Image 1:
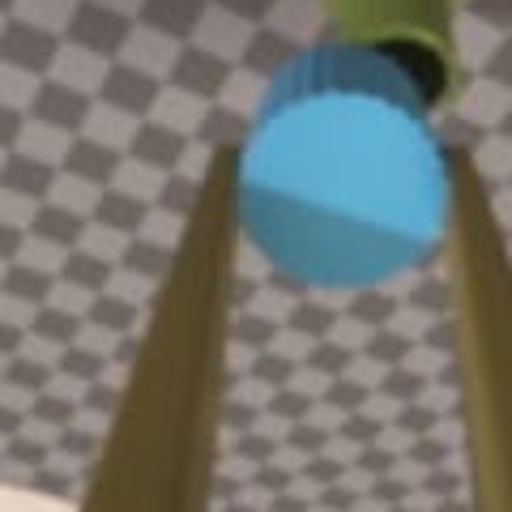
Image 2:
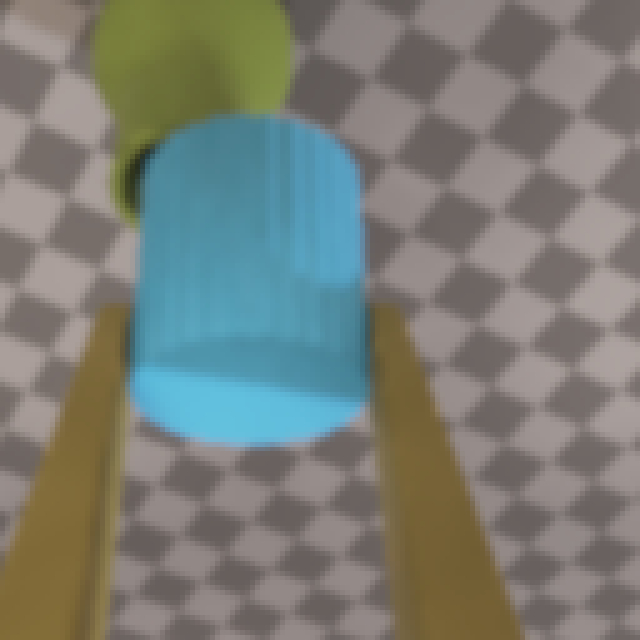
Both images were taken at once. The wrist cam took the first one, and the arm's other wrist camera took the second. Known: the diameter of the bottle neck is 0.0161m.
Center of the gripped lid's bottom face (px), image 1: (340, 127)
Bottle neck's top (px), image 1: (399, 78)
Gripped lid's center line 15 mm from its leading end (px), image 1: (341, 164)
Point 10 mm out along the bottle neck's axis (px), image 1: (403, 124)
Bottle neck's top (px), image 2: (180, 188)
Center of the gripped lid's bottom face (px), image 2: (251, 183)
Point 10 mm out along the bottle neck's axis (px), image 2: (175, 238)
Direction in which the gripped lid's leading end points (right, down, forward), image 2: [0.01, -0.82, 0.57]
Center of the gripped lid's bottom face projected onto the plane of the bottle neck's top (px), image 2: (251, 157)
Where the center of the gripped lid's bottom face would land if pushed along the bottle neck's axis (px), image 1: (340, 102)
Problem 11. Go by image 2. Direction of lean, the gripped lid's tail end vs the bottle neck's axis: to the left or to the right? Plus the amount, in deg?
1° right
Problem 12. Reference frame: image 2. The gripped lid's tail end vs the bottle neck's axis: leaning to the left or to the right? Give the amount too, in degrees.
1° right
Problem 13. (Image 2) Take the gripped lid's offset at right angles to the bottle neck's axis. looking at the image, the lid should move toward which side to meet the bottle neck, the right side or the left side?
the left side
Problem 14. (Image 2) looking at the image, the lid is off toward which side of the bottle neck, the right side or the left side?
the right side
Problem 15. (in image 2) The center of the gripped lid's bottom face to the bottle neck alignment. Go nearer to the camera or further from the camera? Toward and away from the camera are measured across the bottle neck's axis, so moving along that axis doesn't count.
Further
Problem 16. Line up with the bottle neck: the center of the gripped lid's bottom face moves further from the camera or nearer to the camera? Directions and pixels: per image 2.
Further
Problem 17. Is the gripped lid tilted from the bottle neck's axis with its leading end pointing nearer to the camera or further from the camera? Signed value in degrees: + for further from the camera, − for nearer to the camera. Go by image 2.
-22
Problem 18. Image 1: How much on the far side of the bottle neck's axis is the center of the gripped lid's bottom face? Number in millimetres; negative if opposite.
3.6
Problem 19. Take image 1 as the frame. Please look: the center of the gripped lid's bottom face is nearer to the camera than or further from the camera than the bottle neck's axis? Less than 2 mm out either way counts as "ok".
Further
